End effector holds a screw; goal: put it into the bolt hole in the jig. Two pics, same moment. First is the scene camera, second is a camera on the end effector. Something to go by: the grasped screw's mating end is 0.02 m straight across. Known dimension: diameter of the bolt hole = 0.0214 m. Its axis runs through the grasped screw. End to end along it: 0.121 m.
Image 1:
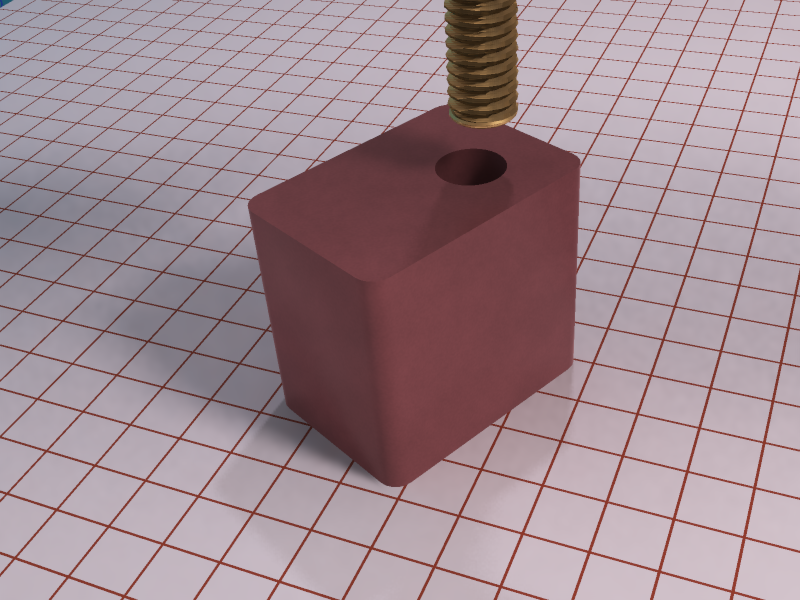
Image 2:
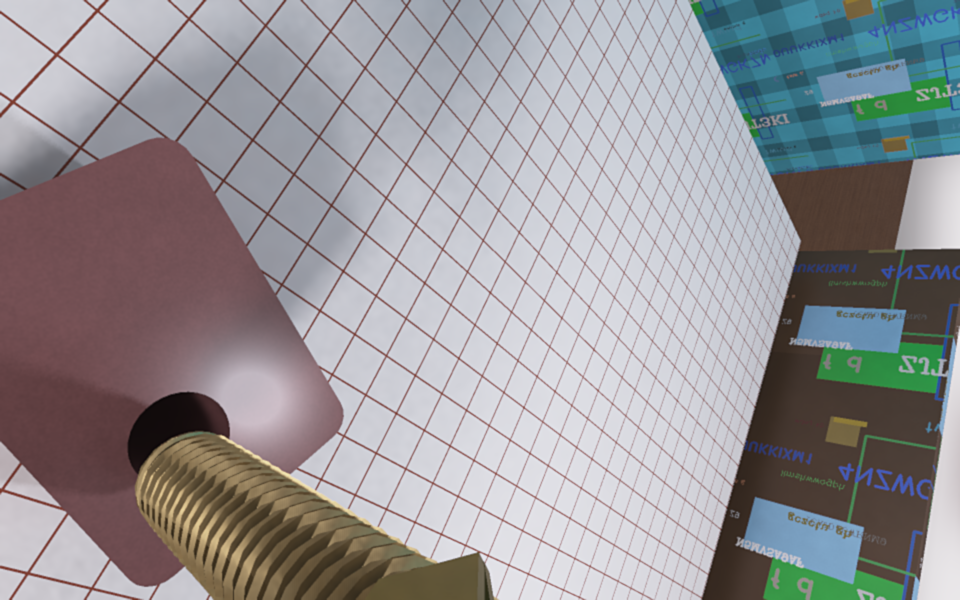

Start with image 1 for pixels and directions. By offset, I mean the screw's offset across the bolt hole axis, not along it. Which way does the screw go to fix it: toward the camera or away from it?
Away from the camera, 3.3 mm.
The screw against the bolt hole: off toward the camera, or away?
toward the camera
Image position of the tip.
(483, 113)
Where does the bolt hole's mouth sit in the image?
(470, 166)
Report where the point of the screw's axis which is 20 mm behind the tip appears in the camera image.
(481, 46)
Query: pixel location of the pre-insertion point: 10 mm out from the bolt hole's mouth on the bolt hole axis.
(469, 136)
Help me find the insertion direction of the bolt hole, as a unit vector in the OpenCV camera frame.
[0.07, 0.79, 0.61]
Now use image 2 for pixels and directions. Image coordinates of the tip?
(189, 479)
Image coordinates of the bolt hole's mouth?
(181, 439)
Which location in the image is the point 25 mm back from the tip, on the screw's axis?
(239, 520)
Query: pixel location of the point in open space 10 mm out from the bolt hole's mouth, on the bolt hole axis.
(196, 449)
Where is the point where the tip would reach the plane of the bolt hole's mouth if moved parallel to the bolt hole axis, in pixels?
(161, 457)
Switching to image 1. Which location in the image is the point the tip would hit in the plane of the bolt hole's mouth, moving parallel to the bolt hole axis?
(484, 171)
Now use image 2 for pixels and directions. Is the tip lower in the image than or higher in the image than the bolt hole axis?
Lower
